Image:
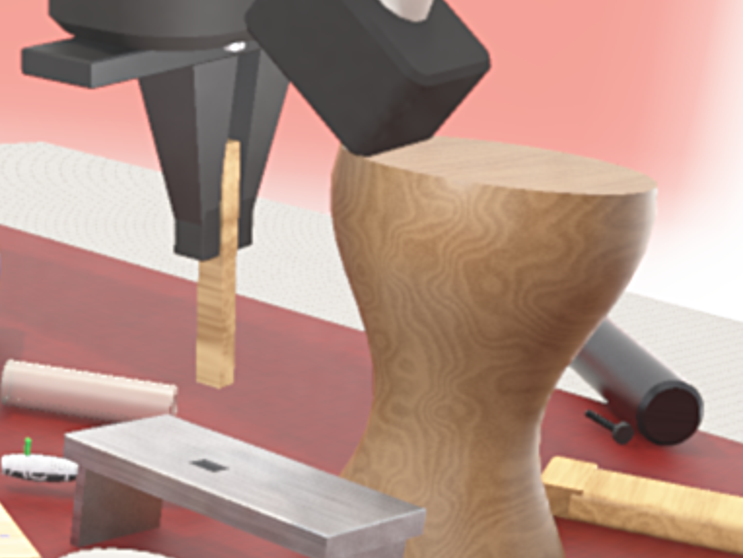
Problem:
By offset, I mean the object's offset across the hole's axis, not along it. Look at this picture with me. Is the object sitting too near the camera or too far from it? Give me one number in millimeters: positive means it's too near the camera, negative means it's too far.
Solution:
-18 mm

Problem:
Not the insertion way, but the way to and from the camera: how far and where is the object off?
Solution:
18 mm too far from the camera

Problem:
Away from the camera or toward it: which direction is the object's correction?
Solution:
Toward the camera.

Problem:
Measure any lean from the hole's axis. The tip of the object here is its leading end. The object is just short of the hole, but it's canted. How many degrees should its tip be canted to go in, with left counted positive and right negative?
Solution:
+5°

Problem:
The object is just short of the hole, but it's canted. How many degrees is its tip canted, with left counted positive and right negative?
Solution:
-5°

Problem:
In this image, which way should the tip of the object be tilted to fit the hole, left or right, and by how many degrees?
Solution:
Left, 5 degrees

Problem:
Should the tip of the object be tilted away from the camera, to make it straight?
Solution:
No

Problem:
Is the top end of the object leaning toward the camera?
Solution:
Yes

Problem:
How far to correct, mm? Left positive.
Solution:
-1 mm

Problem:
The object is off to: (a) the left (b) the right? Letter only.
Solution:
a
